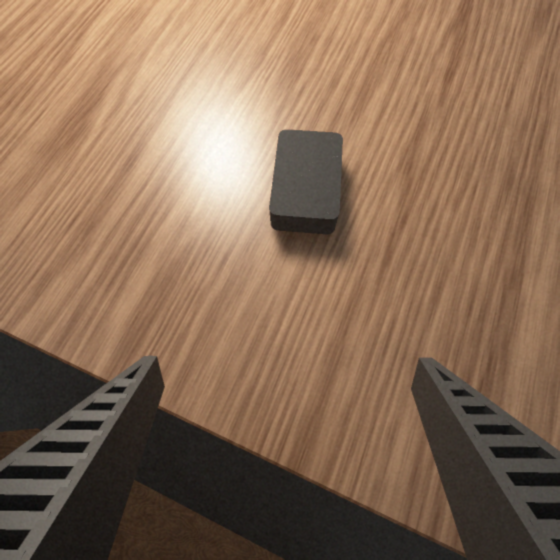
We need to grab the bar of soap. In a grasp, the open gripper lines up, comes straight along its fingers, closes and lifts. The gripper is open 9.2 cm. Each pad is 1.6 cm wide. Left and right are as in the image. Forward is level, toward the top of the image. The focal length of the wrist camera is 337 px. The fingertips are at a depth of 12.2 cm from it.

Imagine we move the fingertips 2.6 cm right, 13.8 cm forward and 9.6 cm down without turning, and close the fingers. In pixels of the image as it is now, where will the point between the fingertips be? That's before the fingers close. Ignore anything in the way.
(320, 198)

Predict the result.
It's held firmly, and lifts cleanly.
